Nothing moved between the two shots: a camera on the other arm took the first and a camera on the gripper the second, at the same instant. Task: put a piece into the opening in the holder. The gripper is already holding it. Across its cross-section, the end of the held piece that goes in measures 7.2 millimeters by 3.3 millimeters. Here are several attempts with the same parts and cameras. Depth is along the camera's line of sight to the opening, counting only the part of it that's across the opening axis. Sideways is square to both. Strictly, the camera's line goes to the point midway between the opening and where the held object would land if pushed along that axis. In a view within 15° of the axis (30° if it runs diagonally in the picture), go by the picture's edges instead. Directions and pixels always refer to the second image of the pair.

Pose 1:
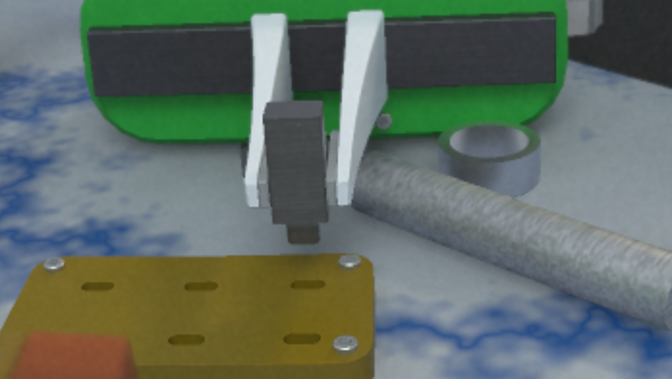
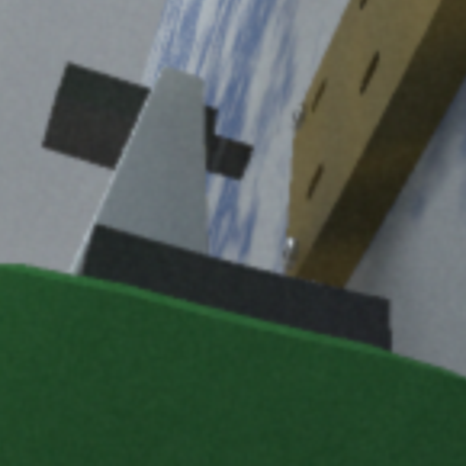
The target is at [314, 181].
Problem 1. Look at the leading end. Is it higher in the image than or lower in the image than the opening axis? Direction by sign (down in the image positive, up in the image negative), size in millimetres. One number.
0.0
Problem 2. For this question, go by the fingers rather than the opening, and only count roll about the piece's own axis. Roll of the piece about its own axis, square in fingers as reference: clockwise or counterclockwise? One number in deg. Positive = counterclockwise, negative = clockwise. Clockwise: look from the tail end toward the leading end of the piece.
0.0
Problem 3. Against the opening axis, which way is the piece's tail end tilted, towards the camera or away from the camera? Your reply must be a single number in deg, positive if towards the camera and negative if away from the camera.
0.0
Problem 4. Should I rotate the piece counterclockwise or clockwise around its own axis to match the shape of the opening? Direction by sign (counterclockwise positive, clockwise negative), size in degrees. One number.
0.0

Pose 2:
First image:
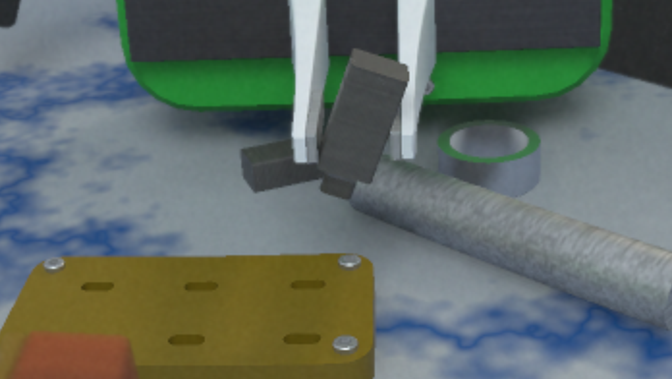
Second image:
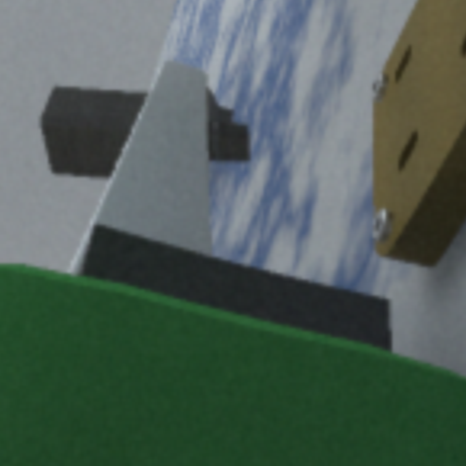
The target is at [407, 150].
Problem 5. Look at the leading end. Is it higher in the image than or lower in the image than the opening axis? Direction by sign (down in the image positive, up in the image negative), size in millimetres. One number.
5.4
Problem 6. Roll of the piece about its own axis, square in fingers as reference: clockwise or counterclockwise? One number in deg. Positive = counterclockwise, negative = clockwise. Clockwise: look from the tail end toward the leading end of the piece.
-0.4
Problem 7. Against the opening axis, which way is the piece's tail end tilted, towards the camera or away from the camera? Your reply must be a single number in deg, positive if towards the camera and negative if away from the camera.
-15.8
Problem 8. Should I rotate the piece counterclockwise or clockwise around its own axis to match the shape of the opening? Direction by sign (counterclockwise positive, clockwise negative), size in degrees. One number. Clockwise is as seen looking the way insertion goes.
0.0

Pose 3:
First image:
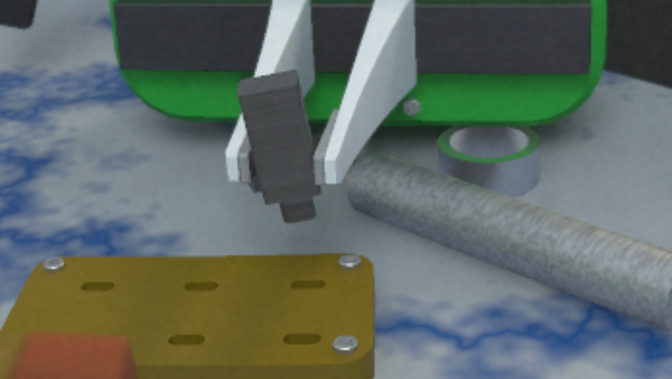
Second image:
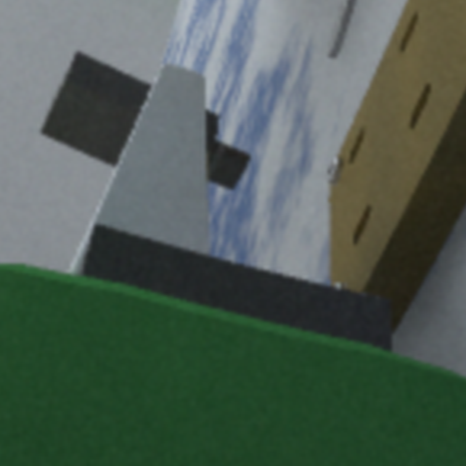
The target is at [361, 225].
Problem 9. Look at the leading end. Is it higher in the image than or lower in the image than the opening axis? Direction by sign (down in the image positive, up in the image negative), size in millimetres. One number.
-3.2
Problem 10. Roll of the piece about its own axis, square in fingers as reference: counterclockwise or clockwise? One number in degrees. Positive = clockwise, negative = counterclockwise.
-11.4
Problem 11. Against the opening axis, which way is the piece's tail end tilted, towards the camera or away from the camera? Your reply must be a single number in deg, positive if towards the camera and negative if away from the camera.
4.5
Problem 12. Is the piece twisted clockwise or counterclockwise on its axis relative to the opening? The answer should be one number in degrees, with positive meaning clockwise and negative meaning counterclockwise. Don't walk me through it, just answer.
-4.3

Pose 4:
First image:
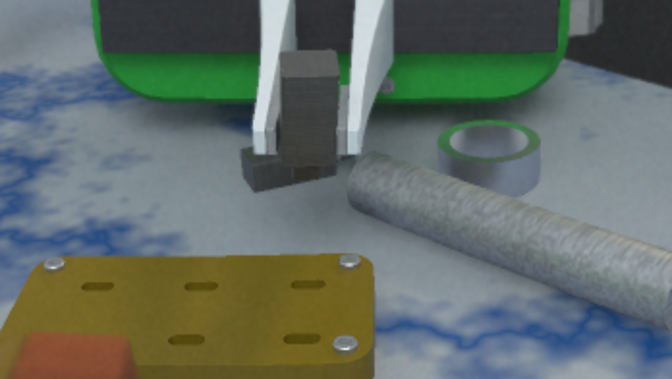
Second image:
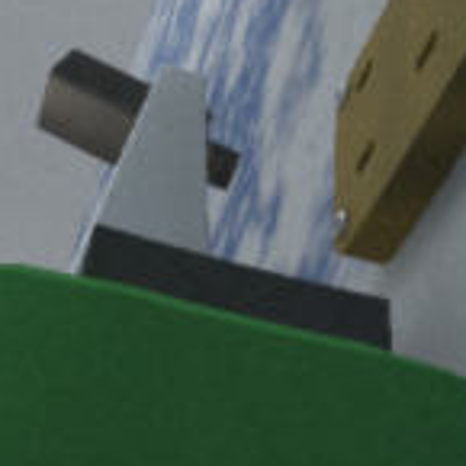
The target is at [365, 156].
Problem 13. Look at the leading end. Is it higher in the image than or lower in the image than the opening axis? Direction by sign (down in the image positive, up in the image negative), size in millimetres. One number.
8.6
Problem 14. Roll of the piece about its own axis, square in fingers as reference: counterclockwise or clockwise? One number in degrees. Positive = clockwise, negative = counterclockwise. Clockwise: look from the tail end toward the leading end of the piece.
-7.8
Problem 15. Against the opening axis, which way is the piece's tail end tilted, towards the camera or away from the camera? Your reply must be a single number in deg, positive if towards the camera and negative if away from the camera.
-15.8
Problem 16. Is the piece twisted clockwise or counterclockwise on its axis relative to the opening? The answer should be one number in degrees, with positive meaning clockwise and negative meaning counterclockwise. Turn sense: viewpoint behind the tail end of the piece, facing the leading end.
-8.1

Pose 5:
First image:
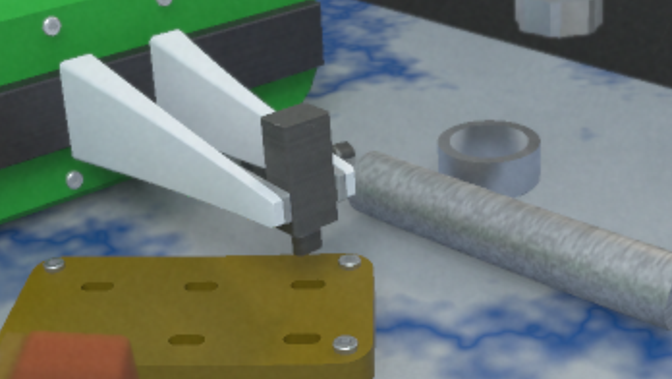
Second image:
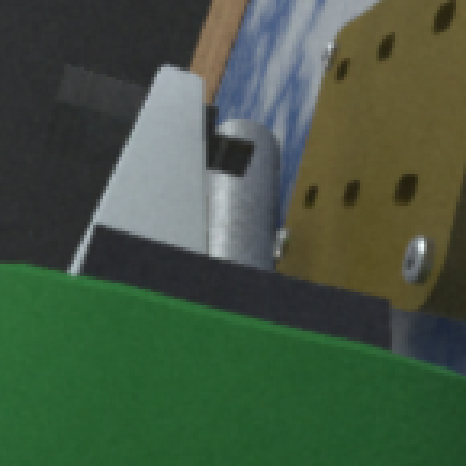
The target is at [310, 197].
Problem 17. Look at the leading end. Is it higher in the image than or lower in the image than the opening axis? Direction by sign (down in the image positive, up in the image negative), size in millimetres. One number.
-3.2
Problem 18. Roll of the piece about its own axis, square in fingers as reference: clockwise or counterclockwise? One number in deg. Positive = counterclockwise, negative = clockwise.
0.0
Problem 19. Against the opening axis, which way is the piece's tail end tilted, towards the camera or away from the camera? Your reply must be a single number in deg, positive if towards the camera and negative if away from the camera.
1.2
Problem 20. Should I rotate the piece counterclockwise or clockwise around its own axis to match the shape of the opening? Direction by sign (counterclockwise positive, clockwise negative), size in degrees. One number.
-41.0
